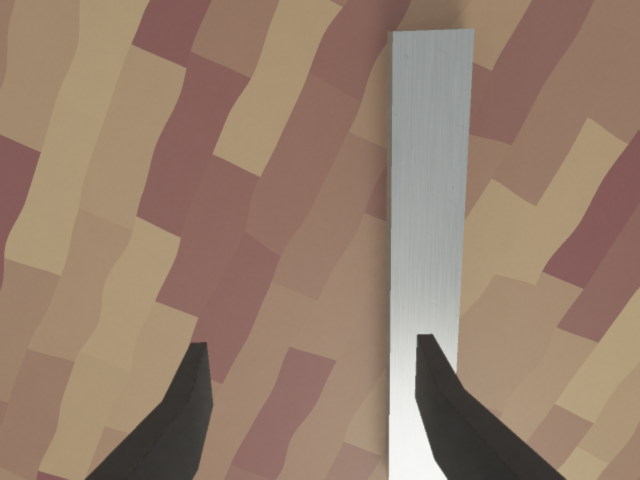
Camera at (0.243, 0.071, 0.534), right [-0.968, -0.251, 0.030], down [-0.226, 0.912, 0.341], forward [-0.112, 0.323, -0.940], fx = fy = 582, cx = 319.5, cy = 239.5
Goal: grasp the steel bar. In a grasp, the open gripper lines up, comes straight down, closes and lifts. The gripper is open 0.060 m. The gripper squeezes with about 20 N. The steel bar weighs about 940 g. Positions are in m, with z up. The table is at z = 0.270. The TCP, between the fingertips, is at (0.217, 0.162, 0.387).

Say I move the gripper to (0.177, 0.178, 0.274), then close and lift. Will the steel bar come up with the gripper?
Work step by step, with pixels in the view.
Open fingertips: (319, 290) and (440, 285)
Their height above the table: 0.004 m
Way in: a finger hits the steel bar at (445, 315).
Answer: No

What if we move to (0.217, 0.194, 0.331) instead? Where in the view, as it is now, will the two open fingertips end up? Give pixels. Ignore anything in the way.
(215, 364) and (365, 359)

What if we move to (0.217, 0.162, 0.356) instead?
(223, 323) and (398, 317)
